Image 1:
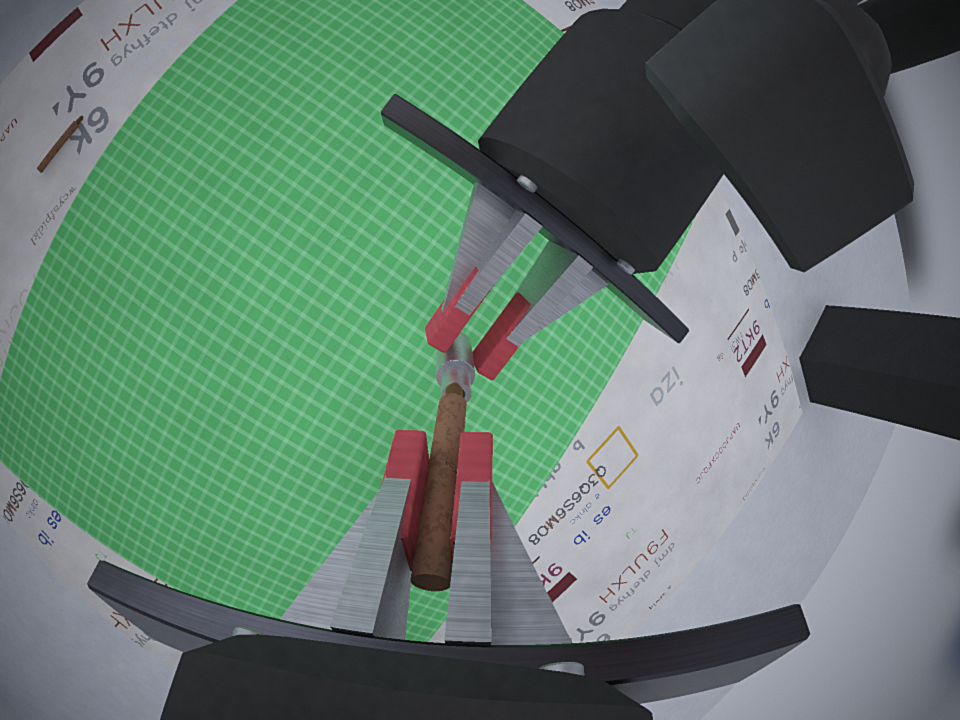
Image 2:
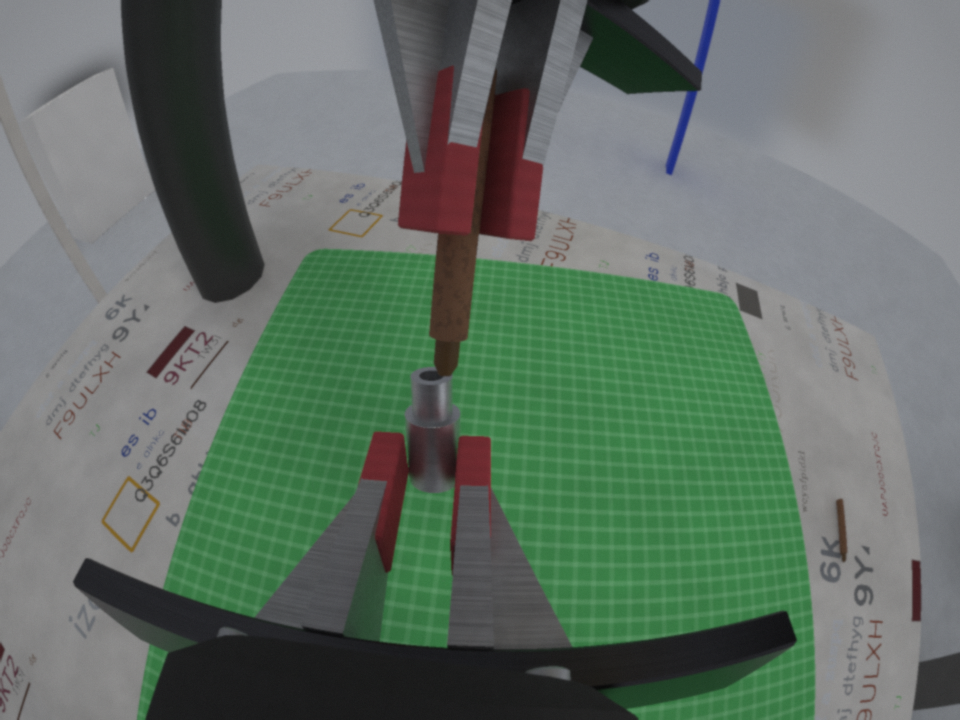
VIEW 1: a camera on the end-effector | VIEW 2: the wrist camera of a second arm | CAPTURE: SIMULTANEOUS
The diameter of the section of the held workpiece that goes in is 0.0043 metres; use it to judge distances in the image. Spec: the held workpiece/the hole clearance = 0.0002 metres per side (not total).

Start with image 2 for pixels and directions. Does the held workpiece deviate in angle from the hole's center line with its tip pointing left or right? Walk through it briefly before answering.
Tip at (444, 374)
20 mm back along its center line: (455, 261)
If it were straight, that would be at (444, 261)
The difference has a component of 11.2 px right
At about 6.13 px/mm, that's 11.2 / 6.13 = 1.8 mm
Its back end leans asin(1.8 / 20) = 5° that way, so its tip points left
Answer: left
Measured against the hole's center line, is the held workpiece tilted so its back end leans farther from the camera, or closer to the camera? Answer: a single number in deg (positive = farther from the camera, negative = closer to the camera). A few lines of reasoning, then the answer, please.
Tip at (444, 374)
20 mm back along its center line: (455, 261)
If it were straight, that would be at (444, 261)
The difference has a component of 1.3 px farther from the camera
At about 1.04 px/mm, that's 1.3 / 1.04 = 1.2 mm
Its back end leans asin(1.2 / 20) = 3° that way, so its tip points closer to the camera
Answer: 3
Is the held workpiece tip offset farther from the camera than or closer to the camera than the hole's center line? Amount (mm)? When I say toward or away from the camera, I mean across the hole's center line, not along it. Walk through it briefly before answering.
Image 2: tip at (444, 374), hole at (431, 375)
Image 1: tip at (455, 386), hole at (456, 394)
Let g be the gap along the axis, d the offset away from image 2's camera, and s the offset to the right in image 2
s ≈ 2.4 mm
In image 2 it looks 0.2 mm out along the axis: 0.91 g + 0.42 d - 0.01 s = 0.2
In image 1 it looks -0.3 mm across the axis (right is positive): -0.52 d - 0.85 s = -0.3
Solving: g = 1.8 mm, d = -3.3 mm
Answer: 3.3 mm closer
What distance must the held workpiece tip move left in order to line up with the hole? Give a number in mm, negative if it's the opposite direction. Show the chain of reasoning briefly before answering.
Tip at (444, 374), hole at (431, 375)
Gap along the axis ≈ 1.8 mm
Pushed straight in, it lands at (444, 383)
Its miss has a component of 13.2 px right
Scale that way ≈ 5.47 px/mm
Offset = 13.2 / 5.47 = 2.4 mm
Answer: 2.4
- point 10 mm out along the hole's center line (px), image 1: (458, 420)
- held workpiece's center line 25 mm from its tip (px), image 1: (445, 460)
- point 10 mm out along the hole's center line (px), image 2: (430, 324)
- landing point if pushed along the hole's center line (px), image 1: (454, 381)
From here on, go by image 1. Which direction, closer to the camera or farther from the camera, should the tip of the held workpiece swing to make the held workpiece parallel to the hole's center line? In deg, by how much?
0°
